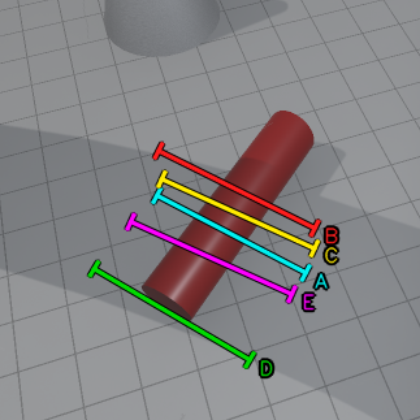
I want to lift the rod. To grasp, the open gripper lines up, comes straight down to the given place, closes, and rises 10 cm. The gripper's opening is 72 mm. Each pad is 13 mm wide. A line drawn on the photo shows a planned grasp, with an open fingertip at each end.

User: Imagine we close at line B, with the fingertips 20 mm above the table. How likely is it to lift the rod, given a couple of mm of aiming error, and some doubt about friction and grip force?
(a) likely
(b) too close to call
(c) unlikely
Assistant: c
